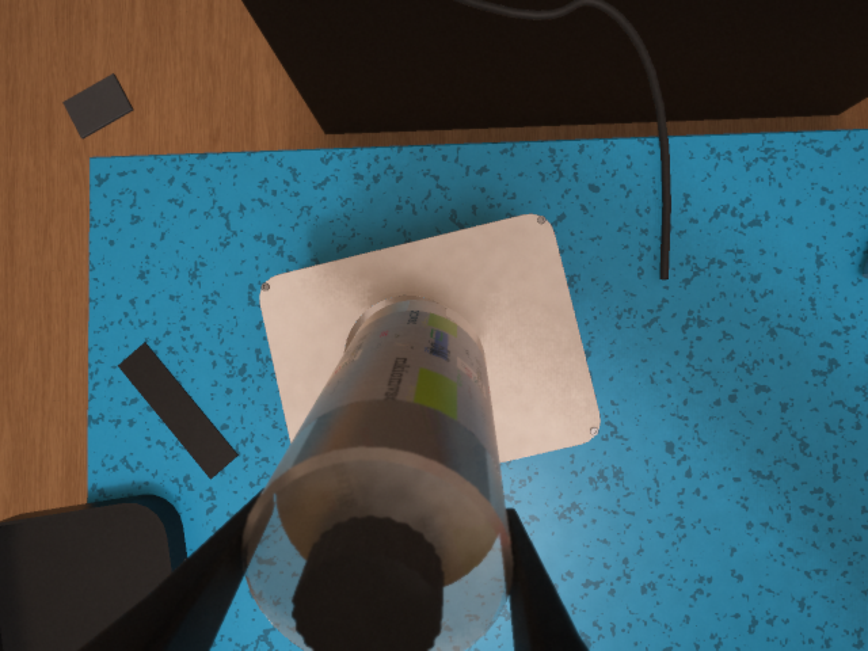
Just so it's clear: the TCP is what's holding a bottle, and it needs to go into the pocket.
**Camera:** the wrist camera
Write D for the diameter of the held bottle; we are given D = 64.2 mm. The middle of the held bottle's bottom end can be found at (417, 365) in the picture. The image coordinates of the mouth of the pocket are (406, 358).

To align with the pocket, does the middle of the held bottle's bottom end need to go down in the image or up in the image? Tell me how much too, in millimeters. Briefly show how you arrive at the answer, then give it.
Leading end at (417, 365), pocket at (406, 358)
Gap along the axis ≈ 46.3 mm
Pushed straight in, it lands at (423, 362)
Its miss has a component of 3.5 px down in the image
Scale that way ≈ 1.8 px/mm
Offset = 3.5 / 1.8 = 1.9 mm
Answer: Up, 1.9 mm
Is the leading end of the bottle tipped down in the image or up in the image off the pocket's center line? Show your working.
Leading end at (417, 365)
50 mm back along its center line: (407, 413)
If it were straight, that would be at (407, 369)
The difference has a component of 44.3 px down in the image
At about 2.66 px/mm, that's 44.3 / 2.66 = 16.7 mm
Its tail end leans asin(16.7 / 50) = 20° that way, so its leading end points up in the image
Answer: Up
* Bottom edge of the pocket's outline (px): (406, 423)
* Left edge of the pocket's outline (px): (343, 358)
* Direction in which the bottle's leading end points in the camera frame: [0.04, -0.29, 0.95]
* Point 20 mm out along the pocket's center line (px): (403, 359)
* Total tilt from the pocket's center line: 19°
